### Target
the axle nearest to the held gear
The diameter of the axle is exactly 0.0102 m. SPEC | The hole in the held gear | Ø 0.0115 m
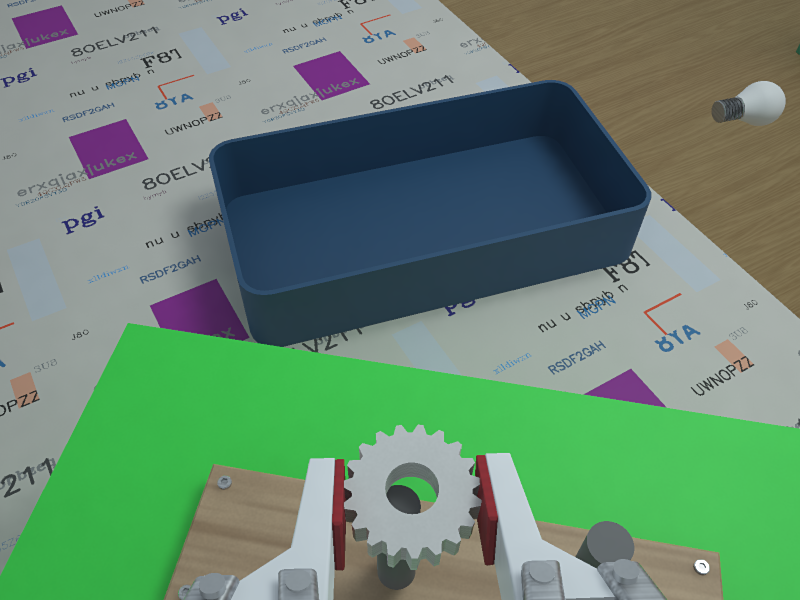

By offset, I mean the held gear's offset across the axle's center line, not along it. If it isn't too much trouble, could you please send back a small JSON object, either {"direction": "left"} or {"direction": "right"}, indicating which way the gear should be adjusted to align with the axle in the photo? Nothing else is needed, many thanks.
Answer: {"direction": "left"}
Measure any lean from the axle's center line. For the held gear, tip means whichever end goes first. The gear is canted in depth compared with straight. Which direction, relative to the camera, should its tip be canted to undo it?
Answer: Toward the camera
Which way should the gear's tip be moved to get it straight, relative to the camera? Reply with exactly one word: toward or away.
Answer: toward
